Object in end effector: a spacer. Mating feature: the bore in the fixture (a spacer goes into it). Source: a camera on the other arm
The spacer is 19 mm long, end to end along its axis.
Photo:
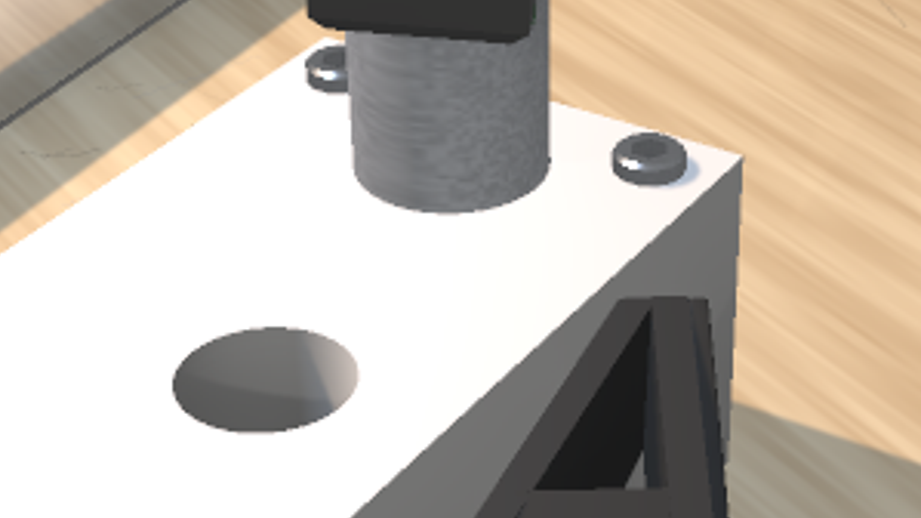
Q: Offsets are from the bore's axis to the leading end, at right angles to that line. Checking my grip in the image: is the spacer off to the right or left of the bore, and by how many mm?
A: Right, 13.2 mm
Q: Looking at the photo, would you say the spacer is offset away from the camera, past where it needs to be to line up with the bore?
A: No
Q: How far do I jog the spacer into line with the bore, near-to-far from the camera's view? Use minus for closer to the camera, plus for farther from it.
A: +3.4 mm
